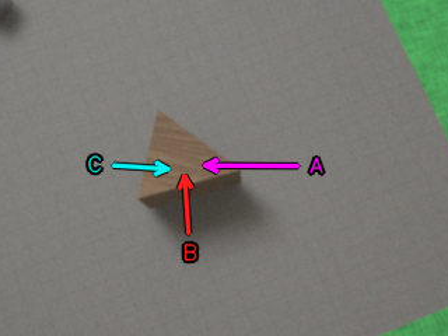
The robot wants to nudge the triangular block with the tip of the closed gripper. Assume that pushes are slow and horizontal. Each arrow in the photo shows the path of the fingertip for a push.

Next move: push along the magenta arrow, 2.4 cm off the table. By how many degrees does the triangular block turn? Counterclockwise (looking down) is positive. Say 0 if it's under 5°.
-27
